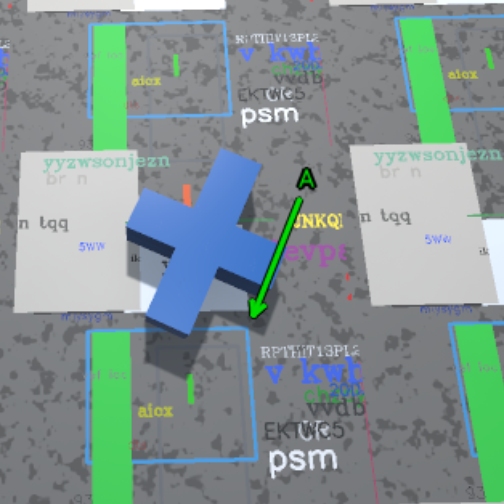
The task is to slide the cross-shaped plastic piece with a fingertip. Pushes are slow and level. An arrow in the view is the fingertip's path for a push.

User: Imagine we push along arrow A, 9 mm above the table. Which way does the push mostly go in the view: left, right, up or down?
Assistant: down

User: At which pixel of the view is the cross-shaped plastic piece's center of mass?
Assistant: (202, 243)

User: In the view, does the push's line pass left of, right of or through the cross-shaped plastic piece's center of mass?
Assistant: Right of it

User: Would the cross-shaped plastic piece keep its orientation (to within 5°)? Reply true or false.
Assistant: false
